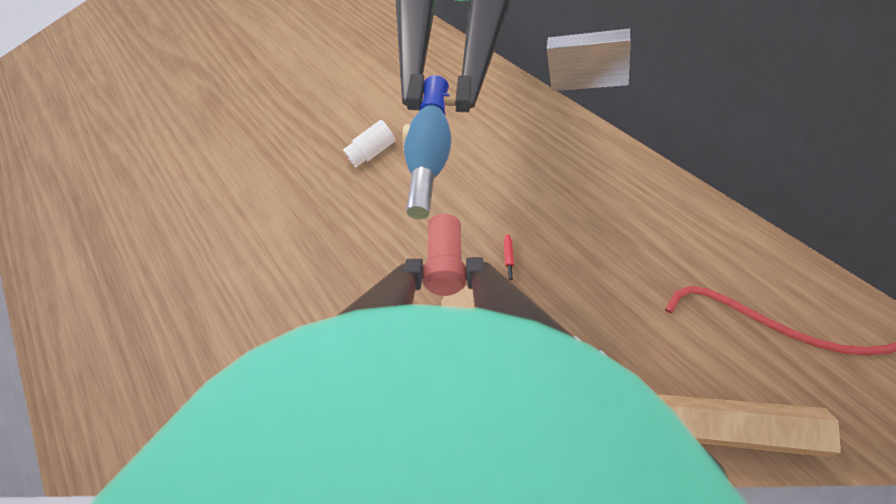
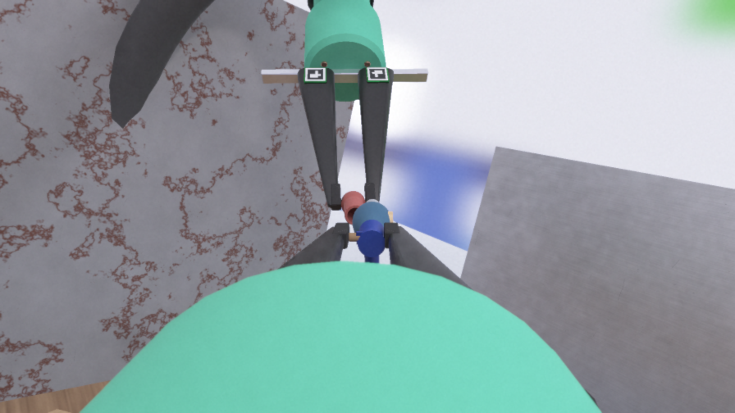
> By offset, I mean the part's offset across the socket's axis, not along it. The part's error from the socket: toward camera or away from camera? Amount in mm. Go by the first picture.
Toward camera, 4.8 mm.
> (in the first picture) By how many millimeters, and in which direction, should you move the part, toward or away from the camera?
4.8 mm away from the camera
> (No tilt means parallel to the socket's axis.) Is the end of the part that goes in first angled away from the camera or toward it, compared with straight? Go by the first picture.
away
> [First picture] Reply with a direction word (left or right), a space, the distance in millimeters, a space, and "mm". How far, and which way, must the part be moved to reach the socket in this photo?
right 10.3 mm
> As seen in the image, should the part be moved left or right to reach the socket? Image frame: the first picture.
Right
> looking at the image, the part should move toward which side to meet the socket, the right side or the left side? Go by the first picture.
the right side
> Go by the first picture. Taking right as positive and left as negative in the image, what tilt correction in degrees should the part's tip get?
5°
